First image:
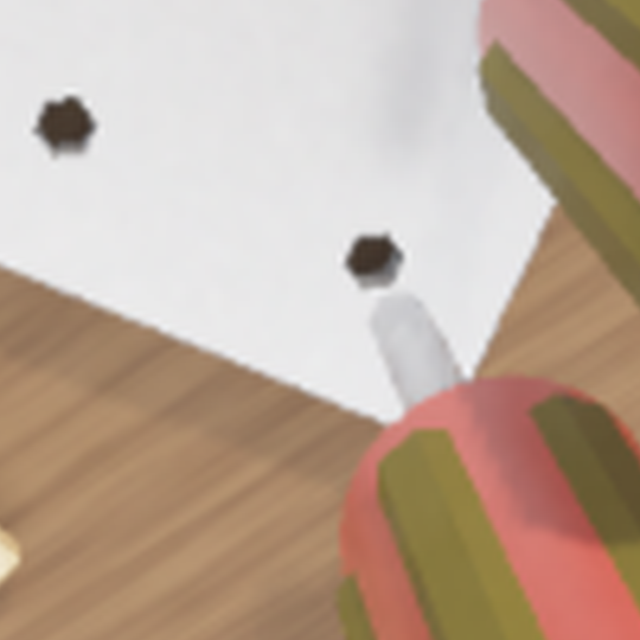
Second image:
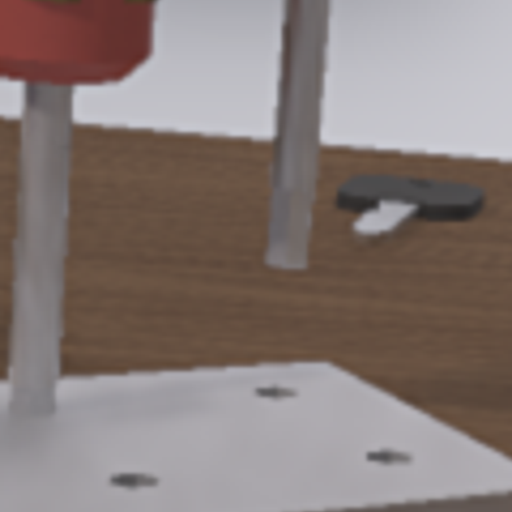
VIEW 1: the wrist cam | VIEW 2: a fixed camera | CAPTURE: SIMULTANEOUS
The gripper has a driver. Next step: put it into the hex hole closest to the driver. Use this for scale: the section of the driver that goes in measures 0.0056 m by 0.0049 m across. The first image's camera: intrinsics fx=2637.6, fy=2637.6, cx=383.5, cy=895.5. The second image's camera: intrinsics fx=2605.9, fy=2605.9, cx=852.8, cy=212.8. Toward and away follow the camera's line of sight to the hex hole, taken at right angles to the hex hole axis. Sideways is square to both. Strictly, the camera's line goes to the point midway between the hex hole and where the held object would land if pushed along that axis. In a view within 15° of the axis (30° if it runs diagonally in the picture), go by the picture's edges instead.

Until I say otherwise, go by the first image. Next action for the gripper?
It's lined up and straight, so push it straight in.
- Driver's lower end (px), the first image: (398, 317)
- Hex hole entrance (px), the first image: (374, 261)
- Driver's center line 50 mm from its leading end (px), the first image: (499, 530)
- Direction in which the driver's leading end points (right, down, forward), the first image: [-0.14, -0.49, 0.86]
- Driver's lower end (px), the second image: (287, 265)
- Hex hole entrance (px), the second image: (275, 392)
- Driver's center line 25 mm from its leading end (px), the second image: (302, 68)
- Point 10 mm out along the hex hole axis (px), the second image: (280, 315)
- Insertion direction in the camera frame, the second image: [-0.10, 0.98, 0.17]
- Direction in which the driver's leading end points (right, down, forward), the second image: [-0.11, 0.98, 0.15]
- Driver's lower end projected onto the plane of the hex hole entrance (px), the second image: (278, 392)
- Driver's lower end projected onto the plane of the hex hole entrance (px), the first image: (373, 267)

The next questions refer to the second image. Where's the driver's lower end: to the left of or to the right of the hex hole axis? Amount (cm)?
0.0 cm
